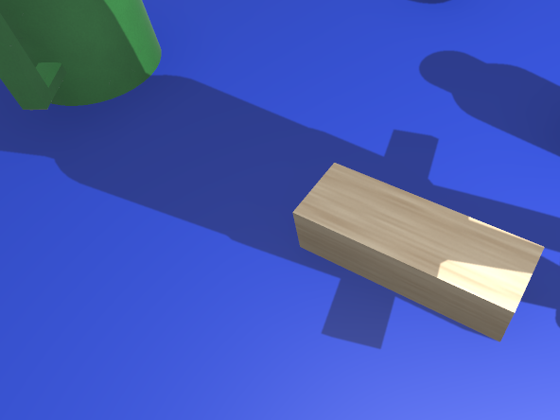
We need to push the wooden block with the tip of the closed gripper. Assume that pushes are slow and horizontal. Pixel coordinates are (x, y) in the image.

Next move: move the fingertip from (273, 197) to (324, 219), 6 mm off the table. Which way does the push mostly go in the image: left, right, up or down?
right

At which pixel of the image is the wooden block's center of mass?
(412, 246)

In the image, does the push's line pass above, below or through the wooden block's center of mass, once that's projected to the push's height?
Through it

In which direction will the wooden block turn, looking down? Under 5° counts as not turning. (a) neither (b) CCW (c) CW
a
